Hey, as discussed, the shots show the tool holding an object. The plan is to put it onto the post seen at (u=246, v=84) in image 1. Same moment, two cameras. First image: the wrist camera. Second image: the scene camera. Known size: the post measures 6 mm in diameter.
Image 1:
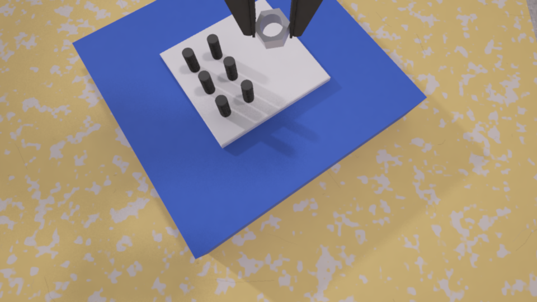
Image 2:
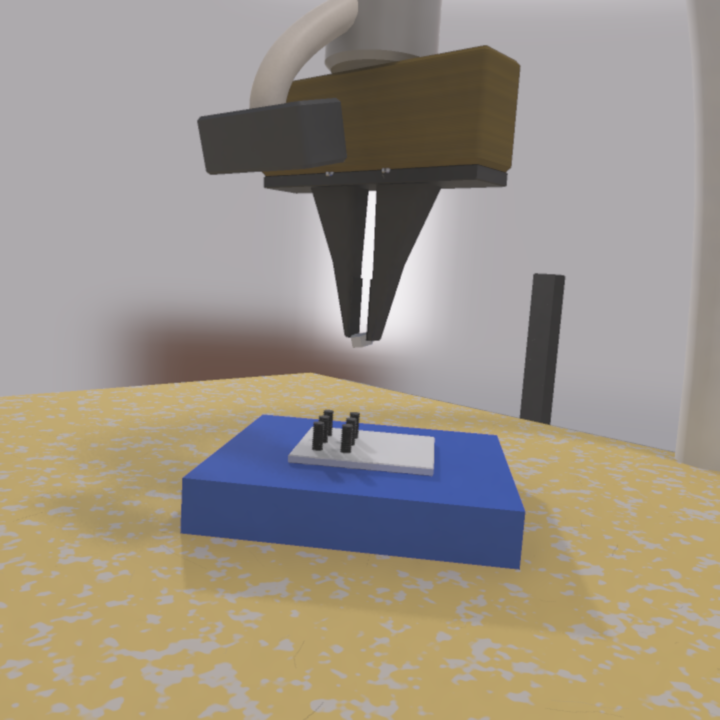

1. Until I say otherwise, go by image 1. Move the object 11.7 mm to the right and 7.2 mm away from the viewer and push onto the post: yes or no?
No. That move goes the wrong way. Swing the object's top 9° to the right and 13° away from the viewer, pivoting on its lower end. Move the object 11.7 mm to the left and 7.2 mm away from the viewer. Then push it straight on.
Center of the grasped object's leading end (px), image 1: (273, 33)
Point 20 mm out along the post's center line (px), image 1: (242, 58)
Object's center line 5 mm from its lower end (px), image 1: (271, 25)
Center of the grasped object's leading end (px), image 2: (363, 345)
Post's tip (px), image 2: (347, 425)
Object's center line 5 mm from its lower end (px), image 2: (361, 334)
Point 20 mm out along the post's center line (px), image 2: (349, 385)
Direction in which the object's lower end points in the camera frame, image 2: [0.19, 0.96, 0.21]
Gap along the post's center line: 41.9 mm
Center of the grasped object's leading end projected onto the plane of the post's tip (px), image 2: (357, 431)
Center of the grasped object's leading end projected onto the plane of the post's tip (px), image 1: (271, 96)
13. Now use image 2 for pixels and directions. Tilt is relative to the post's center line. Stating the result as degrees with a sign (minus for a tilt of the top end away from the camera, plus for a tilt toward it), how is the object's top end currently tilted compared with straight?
+5°
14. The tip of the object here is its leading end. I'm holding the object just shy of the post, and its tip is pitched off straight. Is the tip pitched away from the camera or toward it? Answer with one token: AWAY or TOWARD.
AWAY
